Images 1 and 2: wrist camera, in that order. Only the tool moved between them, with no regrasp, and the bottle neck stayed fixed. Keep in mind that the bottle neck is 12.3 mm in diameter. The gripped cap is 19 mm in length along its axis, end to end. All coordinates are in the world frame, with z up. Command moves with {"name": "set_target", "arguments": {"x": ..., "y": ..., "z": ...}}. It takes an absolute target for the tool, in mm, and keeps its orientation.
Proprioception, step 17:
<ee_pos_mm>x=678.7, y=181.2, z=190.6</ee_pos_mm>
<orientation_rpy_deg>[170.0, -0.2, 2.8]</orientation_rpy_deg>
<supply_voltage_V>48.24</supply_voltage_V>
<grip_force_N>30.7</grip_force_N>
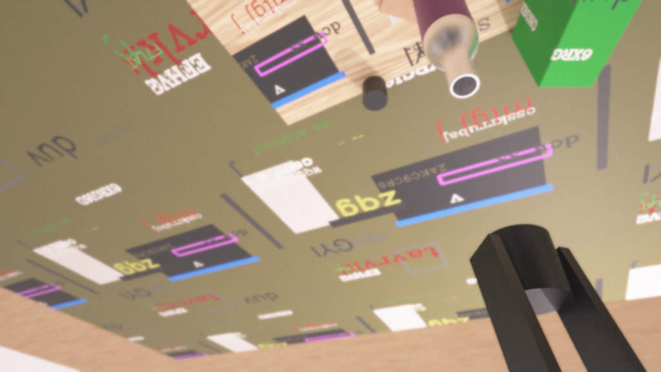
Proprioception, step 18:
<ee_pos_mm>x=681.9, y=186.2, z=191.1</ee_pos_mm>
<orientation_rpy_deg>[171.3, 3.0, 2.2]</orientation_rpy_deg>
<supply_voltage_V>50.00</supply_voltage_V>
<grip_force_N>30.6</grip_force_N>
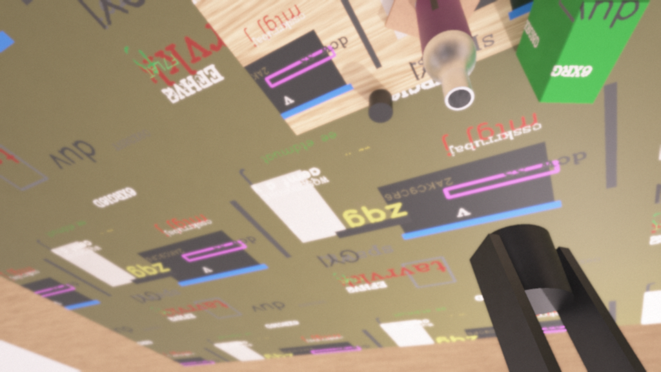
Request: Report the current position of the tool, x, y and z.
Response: x=681.9, y=186.2, z=191.1
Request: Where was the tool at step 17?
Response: x=678.7, y=181.2, z=190.6
